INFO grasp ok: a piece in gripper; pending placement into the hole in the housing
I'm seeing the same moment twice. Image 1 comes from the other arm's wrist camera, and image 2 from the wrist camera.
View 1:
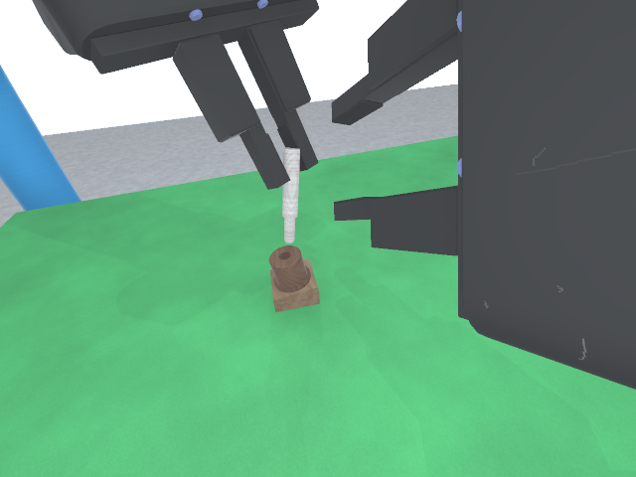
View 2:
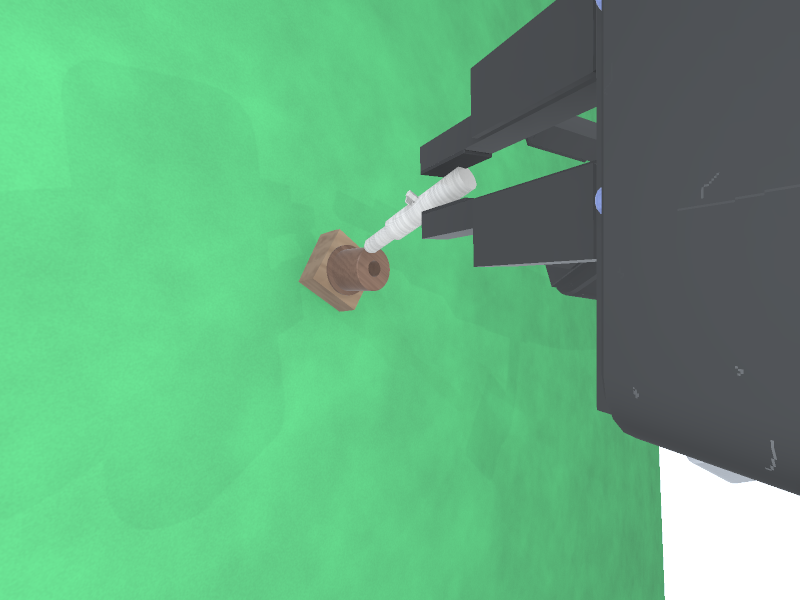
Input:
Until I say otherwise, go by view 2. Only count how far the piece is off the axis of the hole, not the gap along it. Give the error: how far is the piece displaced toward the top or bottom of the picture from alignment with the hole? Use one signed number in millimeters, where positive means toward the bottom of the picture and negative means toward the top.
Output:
-9 mm
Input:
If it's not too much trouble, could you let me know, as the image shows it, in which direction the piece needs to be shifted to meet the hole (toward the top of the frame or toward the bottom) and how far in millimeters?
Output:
Toward the bottom of the frame, 9 mm
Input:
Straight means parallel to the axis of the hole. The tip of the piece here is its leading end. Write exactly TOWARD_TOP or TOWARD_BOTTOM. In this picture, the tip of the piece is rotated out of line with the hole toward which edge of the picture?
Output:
TOWARD_BOTTOM
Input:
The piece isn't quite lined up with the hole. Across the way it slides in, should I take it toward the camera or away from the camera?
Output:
away
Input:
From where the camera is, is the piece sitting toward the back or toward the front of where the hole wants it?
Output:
front
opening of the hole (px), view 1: (284, 255)
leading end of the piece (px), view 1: (289, 242)
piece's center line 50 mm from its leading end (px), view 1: (291, 156)
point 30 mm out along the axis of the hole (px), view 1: (269, 212)
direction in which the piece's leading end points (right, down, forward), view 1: [-0.07, 0.92, 0.38]
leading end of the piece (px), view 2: (368, 248)
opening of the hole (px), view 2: (374, 268)
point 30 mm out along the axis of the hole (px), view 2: (427, 265)
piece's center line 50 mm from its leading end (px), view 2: (458, 183)
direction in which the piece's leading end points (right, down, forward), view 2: [-0.65, 0.34, 0.68]
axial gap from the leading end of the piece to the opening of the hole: 2 mm
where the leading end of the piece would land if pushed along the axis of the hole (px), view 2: (365, 248)
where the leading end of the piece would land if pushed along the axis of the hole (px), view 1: (290, 244)
